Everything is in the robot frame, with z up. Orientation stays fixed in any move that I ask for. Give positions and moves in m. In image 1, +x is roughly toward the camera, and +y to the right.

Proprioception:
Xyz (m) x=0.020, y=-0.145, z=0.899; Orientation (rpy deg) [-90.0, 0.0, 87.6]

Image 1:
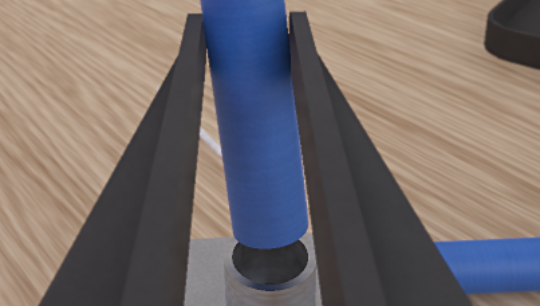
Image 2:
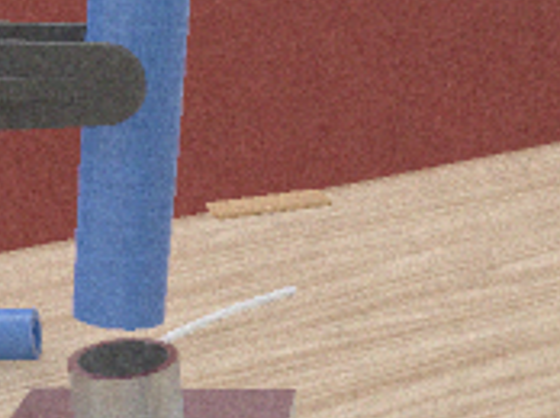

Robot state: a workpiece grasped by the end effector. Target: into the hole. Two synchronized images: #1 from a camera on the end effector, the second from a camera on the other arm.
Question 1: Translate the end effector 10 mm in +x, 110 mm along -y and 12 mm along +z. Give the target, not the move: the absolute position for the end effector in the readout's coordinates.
x=0.030, y=-0.255, z=0.911

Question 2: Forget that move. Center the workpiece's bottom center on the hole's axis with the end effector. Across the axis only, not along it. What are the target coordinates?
x=0.020, y=-0.145, z=0.899
